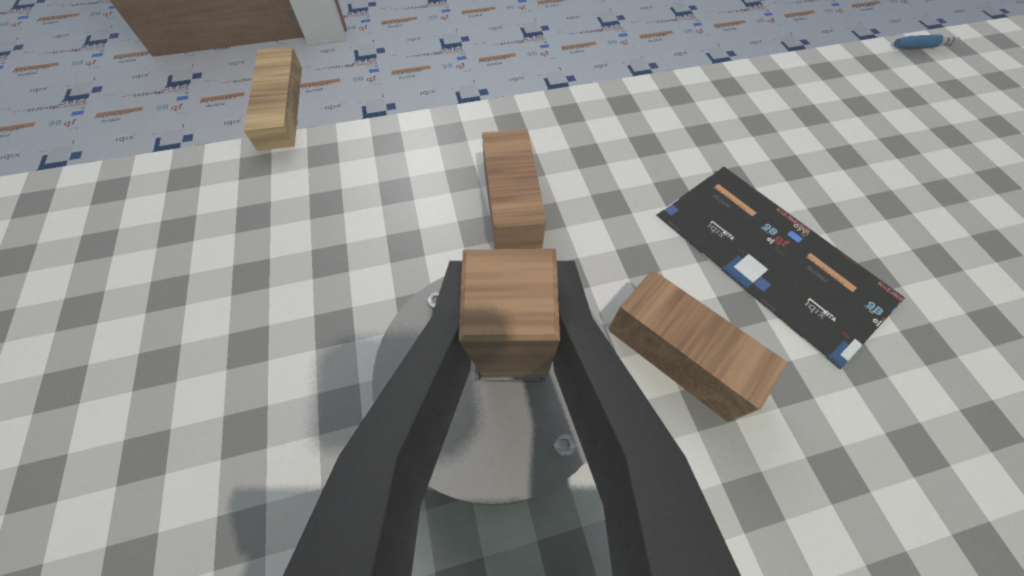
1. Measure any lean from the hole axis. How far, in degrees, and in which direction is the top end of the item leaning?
2.3° to the left
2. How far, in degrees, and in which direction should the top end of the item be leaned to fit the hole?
2.3° to the right
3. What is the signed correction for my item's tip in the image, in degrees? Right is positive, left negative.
-2.3°
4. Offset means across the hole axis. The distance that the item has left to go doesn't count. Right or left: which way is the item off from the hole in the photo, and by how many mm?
Right, 1 mm
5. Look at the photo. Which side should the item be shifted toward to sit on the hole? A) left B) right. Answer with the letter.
A
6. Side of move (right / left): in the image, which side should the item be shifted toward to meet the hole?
Left
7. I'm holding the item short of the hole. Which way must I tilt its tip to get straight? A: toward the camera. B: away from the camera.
A
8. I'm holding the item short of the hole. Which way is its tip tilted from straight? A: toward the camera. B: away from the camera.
B
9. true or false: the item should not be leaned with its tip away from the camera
true
